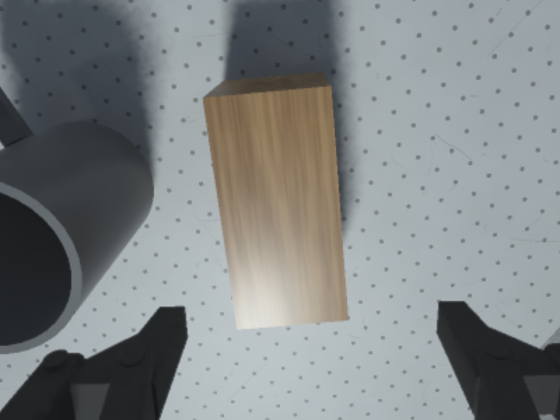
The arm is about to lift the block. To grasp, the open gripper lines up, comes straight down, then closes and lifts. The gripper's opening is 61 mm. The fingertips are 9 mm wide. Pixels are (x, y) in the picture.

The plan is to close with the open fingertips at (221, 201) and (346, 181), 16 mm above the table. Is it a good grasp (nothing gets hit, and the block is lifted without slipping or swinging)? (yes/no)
yes
